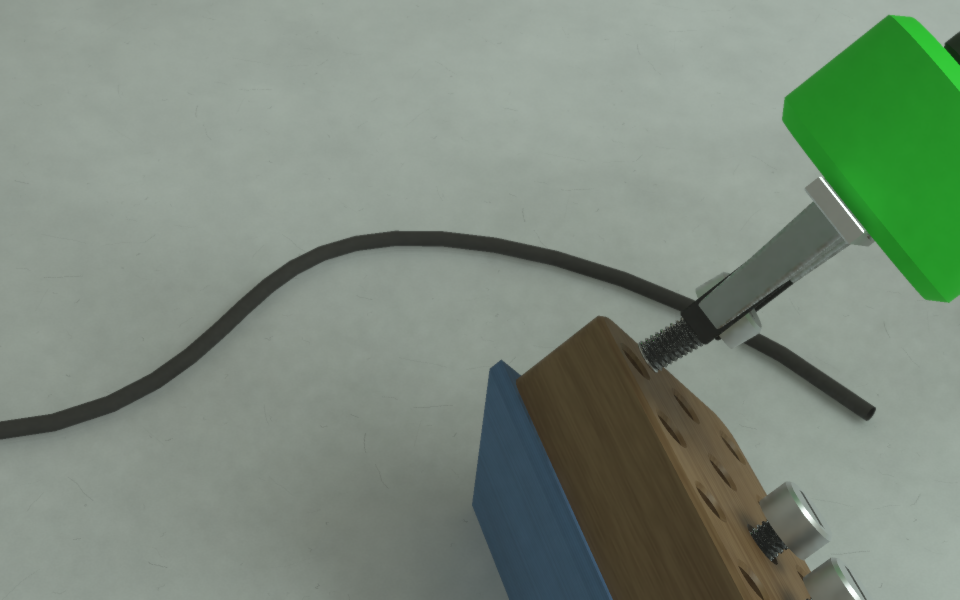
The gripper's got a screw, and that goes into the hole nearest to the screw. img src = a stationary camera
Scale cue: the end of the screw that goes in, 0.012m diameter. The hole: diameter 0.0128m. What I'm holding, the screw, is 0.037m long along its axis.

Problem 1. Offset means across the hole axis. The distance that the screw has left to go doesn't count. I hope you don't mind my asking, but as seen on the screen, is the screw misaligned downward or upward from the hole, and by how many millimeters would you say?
Downward, 1.4 mm
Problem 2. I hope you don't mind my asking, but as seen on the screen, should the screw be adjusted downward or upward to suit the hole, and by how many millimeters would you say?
Upward, 1.4 mm
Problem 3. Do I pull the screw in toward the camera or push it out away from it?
Push it out away from the camera, 5.6 mm.
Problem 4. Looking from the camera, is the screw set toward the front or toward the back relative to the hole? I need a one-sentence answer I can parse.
It is set toward the front.
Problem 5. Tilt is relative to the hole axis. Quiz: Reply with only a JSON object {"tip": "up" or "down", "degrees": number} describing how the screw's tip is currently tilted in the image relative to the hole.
{"tip": "up", "degrees": 7}
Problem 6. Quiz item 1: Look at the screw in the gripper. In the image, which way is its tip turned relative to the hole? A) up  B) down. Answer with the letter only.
A
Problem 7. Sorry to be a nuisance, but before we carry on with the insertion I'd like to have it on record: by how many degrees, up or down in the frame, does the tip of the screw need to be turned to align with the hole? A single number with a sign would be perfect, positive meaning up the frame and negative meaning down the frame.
-7°
